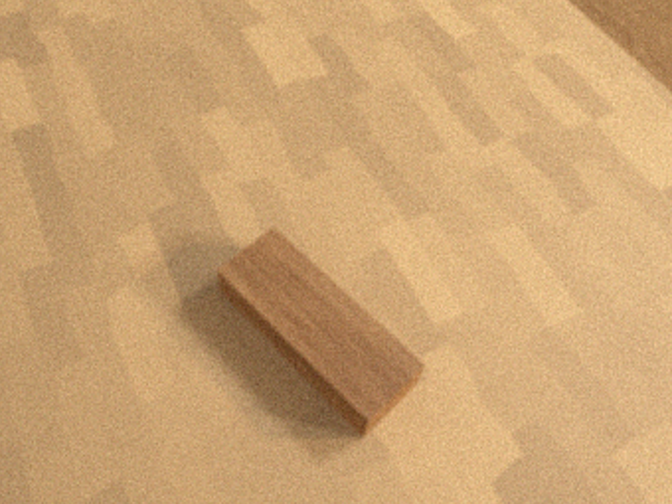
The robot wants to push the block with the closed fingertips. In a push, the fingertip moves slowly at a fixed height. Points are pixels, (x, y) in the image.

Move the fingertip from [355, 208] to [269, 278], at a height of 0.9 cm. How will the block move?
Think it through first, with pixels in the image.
In the image, it goes mostly left.
The center of mass is at [315, 325].
The push's line passes above the center of mass.
Pushing left, above the center of mass, turns it counterclockwise.
Answer: It slides, and turns counterclockwise by about 30° (seen from above).
